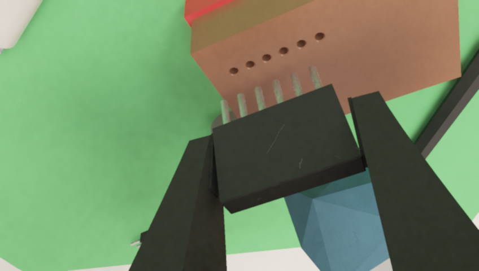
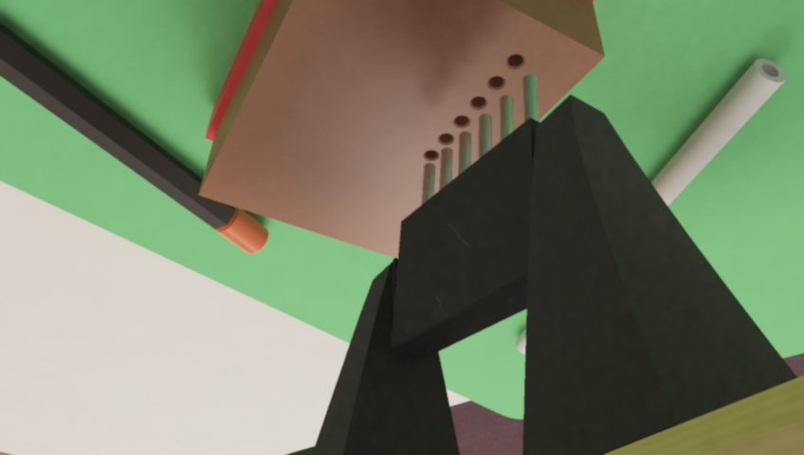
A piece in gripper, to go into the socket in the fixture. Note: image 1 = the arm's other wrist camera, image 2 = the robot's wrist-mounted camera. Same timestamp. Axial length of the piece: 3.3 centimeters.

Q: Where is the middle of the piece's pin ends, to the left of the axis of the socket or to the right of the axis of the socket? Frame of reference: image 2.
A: right
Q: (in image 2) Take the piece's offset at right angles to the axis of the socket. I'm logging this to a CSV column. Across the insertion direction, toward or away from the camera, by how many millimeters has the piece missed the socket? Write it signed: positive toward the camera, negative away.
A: 4.8
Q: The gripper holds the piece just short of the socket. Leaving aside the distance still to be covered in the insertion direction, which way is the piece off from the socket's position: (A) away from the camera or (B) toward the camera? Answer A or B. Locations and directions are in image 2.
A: B
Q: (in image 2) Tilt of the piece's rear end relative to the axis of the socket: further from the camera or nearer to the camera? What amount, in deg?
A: further, 3°
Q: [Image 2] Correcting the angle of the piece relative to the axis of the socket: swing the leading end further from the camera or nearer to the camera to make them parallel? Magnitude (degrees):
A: further, 3°
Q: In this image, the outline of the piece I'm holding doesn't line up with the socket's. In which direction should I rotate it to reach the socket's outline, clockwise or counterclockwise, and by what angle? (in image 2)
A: Counterclockwise, 3°.
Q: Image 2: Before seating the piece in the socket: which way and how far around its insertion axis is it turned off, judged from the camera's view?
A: clockwise 3°
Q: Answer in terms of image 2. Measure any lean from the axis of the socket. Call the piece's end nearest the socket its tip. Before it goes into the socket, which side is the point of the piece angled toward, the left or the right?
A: It's angled toward the right.
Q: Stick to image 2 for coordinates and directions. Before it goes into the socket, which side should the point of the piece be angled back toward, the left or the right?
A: It should be angled back toward the left.
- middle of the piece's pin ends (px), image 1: (266, 85)
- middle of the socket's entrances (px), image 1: (275, 55)
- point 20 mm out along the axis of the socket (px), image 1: (284, 107)
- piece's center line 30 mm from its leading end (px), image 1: (289, 176)
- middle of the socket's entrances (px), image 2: (470, 112)
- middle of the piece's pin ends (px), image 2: (475, 126)
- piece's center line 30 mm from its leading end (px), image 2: (472, 300)
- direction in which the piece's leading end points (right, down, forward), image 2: [0.07, -0.85, 0.52]
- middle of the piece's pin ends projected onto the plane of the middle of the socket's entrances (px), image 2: (473, 91)
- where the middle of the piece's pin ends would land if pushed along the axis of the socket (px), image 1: (263, 66)
